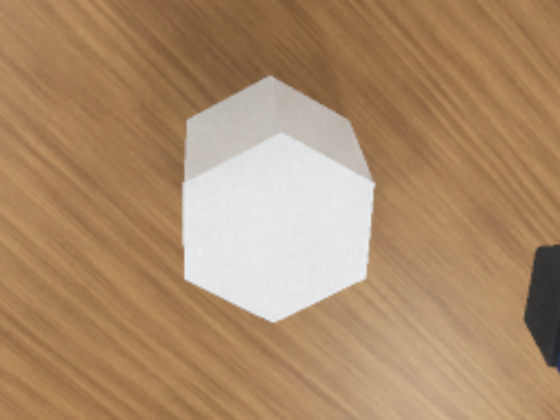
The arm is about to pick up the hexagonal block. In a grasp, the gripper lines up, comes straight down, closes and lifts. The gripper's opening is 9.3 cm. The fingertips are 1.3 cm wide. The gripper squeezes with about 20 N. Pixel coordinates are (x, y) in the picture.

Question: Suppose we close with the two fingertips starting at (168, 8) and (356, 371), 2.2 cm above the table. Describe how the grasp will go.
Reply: It's held firmly, and lifts cleanly.
